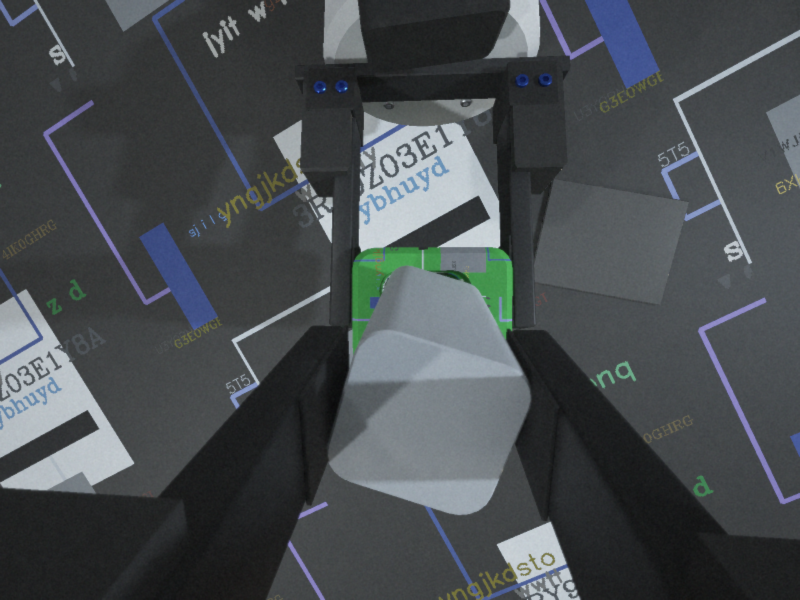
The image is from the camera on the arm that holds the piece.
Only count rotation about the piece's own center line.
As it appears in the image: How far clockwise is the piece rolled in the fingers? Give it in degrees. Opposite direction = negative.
17
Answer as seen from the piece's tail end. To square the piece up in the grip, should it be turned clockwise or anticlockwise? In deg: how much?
17° anticlockwise
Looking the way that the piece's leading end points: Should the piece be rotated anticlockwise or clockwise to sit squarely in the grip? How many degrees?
17° anticlockwise
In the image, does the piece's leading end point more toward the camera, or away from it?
Away
